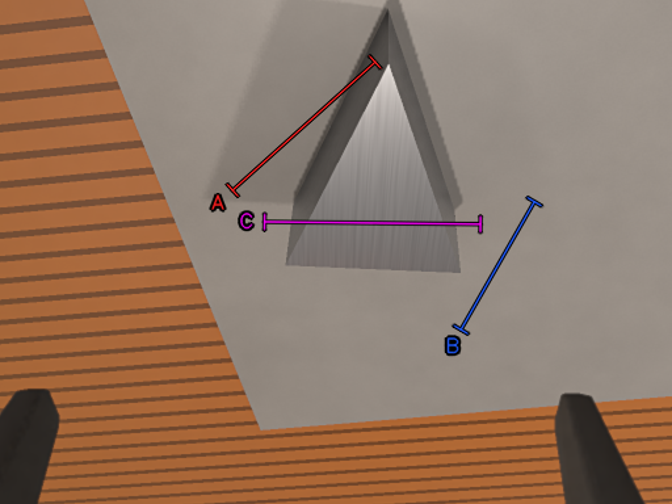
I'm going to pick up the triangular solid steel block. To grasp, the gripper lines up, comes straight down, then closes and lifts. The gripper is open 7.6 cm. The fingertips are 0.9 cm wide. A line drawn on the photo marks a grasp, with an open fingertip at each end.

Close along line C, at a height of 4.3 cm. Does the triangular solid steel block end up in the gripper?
No
